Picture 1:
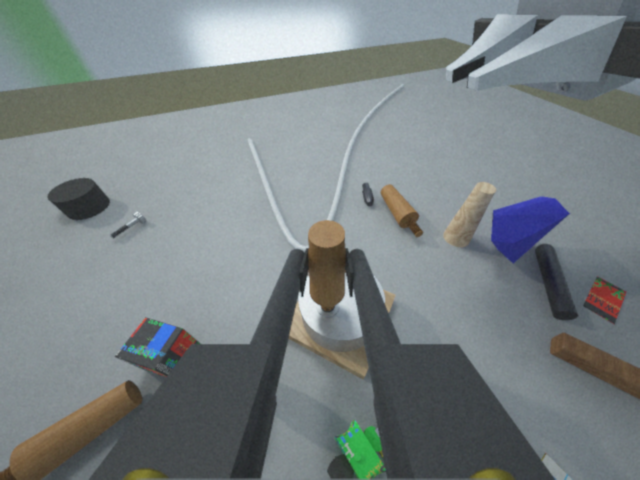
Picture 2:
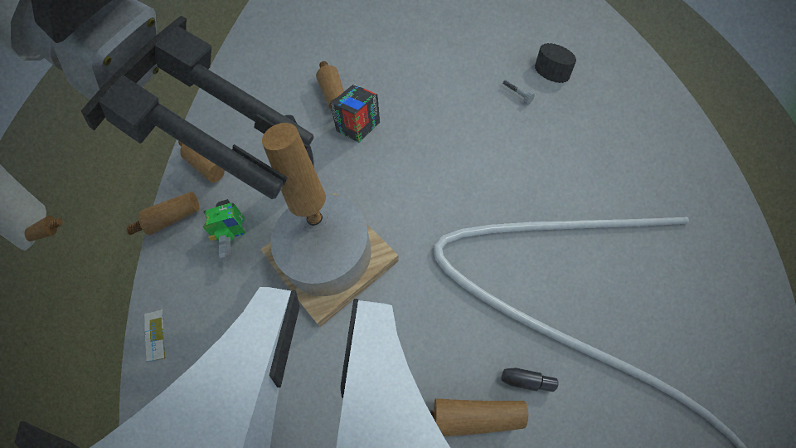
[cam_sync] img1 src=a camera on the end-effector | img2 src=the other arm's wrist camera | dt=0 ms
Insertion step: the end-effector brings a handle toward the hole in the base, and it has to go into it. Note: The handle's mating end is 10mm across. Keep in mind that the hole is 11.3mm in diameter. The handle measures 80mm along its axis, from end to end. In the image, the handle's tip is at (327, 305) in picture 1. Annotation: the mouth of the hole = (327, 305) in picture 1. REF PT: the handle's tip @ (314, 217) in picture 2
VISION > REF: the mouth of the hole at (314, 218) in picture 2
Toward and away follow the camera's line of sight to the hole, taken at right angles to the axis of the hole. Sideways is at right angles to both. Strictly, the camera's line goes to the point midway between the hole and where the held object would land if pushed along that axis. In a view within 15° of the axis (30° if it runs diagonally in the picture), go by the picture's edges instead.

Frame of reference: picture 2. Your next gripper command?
It's lined up and straight, so slide it straight in.
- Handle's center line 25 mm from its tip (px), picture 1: (327, 288)
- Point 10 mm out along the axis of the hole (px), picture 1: (327, 299)
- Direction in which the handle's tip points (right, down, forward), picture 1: [0.00, 0.64, 0.76]
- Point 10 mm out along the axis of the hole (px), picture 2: (310, 210)
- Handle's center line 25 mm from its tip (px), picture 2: (305, 197)
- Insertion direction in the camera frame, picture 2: [0.02, 0.49, 0.87]
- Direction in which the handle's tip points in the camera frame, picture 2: [0.02, 0.49, 0.87]
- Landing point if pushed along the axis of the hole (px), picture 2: (314, 217)
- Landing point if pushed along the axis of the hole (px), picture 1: (327, 305)
